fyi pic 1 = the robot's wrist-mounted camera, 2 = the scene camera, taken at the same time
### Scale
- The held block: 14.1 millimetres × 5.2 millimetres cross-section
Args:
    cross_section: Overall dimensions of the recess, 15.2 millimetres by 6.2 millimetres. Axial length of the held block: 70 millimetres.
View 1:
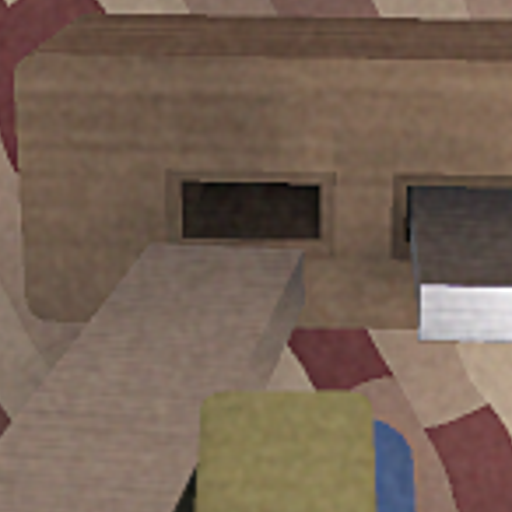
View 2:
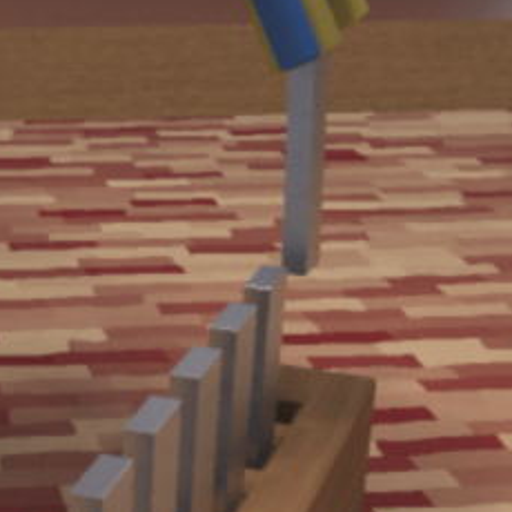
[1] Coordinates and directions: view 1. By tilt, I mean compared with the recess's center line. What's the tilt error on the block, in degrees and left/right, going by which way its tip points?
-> 6° right

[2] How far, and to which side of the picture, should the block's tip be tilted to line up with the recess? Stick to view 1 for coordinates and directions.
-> 6° to the left

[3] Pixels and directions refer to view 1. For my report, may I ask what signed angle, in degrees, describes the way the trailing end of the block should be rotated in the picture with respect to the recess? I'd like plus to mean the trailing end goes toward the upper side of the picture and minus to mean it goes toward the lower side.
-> +4°

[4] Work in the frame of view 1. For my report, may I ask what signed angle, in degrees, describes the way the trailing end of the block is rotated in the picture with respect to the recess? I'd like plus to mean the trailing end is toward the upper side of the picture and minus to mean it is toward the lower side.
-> -4°

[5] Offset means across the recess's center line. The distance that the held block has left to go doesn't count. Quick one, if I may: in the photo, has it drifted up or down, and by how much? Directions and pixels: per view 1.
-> Up, 2 mm

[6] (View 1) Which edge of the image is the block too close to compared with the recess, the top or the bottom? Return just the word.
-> top
